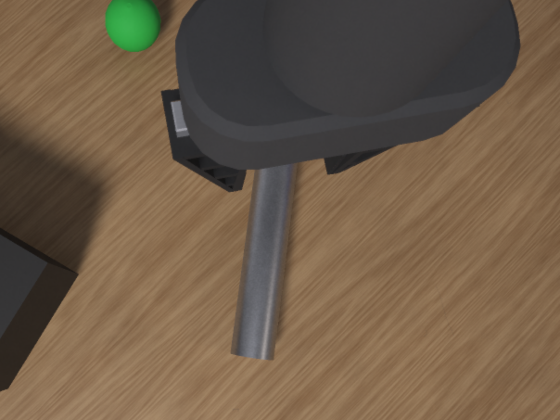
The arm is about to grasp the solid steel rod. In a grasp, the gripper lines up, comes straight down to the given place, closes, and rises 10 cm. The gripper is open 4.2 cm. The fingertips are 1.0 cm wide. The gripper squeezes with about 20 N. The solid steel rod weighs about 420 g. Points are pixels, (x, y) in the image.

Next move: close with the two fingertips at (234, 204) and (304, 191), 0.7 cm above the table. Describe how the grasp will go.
It swings in the fingers, since they grip too far from its center of mass.
